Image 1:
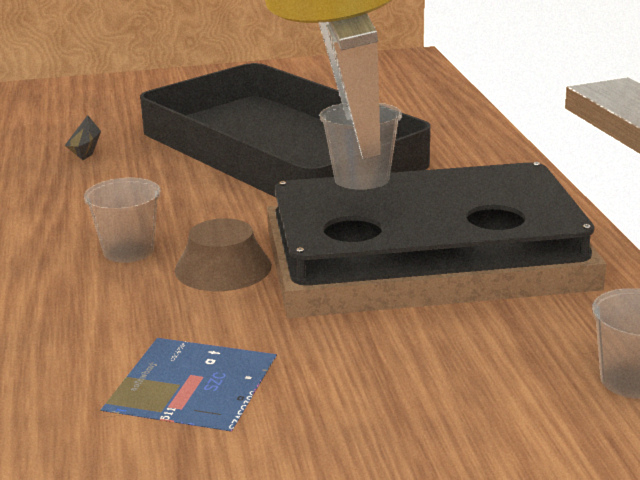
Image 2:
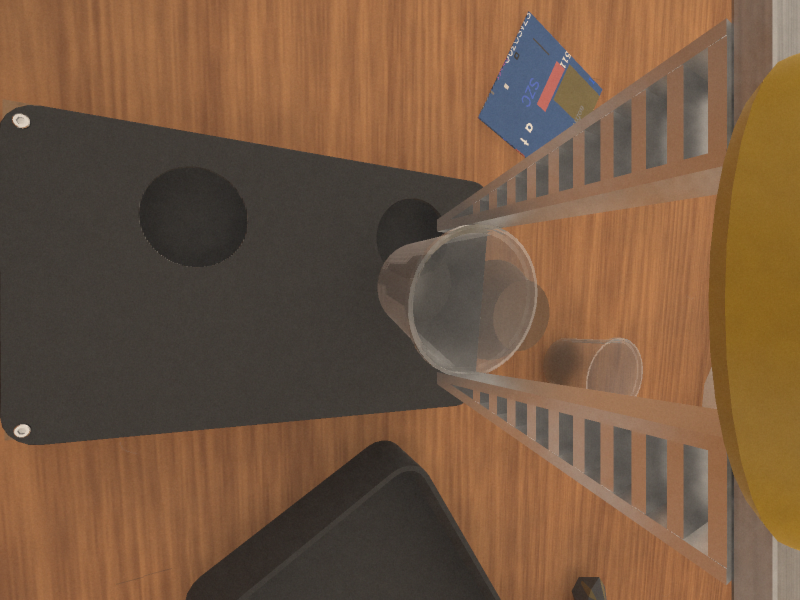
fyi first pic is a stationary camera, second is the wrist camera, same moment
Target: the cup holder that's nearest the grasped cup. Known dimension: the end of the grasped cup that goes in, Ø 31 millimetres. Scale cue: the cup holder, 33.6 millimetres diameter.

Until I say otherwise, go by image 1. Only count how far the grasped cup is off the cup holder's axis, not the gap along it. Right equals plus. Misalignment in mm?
5.5 mm
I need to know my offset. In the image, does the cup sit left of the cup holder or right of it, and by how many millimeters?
Right of it, 5.5 mm
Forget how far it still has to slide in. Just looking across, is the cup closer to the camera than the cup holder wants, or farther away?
farther away
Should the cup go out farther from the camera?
No
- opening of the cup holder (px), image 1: (352, 228)
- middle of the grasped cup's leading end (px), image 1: (361, 179)
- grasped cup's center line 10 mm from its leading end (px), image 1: (361, 163)
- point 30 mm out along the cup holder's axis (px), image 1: (352, 179)
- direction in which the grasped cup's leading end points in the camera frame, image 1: [0.03, 0.92, 0.39]
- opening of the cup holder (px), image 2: (413, 238)
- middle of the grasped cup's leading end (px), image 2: (415, 285)
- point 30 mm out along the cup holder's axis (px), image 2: (451, 237)
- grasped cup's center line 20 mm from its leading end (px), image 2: (443, 292)
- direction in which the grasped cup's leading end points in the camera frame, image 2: [-0.44, -0.16, 0.88]
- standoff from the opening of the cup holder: 2.14 cm
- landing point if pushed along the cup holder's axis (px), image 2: (392, 281)
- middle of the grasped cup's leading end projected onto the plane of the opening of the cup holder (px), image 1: (362, 213)
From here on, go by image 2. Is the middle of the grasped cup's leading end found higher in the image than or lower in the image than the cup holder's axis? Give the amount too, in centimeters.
lower, 1.80 cm
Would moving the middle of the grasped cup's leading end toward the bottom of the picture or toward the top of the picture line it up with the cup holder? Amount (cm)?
up, 1.80 cm
